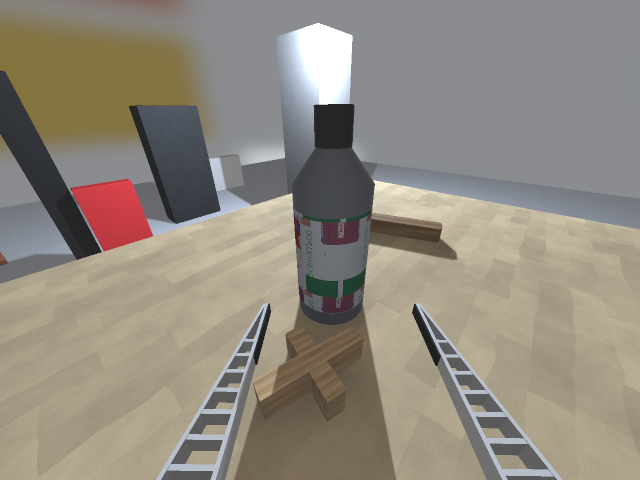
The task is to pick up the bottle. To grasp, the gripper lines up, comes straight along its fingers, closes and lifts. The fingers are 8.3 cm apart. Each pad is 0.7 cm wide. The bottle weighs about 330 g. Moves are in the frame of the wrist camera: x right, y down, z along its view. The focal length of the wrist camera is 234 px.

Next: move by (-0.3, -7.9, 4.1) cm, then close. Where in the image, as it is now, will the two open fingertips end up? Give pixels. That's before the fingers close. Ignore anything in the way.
(277, 188) and (387, 187)

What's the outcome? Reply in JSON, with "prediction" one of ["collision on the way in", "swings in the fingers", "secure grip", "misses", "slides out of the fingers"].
{"prediction": "secure grip"}

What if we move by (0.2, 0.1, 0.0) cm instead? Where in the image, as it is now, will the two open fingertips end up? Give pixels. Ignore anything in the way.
(273, 308) and (415, 308)

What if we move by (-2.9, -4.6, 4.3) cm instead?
(244, 232) and (352, 232)

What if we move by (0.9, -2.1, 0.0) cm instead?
(286, 271) and (429, 271)

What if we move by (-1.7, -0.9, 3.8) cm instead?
(258, 280) and (369, 280)
